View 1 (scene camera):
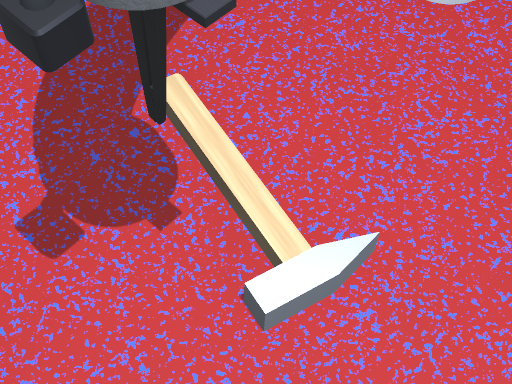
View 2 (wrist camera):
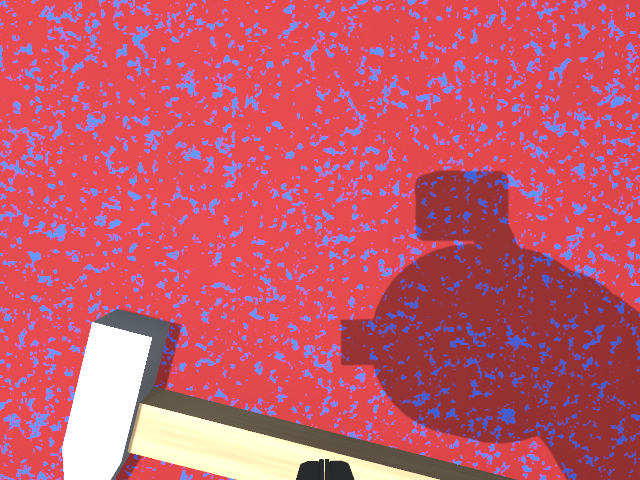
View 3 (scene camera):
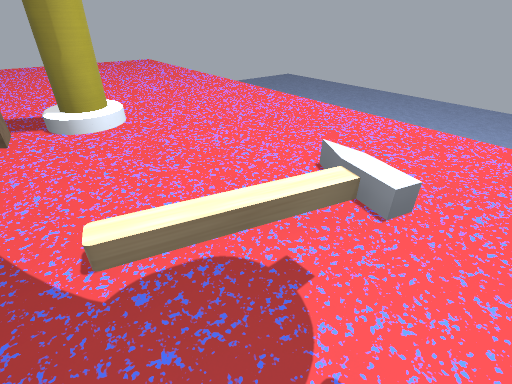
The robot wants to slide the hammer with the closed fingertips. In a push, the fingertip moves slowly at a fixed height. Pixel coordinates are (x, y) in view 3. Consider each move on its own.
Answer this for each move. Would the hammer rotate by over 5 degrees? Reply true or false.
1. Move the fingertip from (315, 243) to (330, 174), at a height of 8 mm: true
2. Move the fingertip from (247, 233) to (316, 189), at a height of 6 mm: true
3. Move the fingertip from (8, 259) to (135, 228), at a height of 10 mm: false
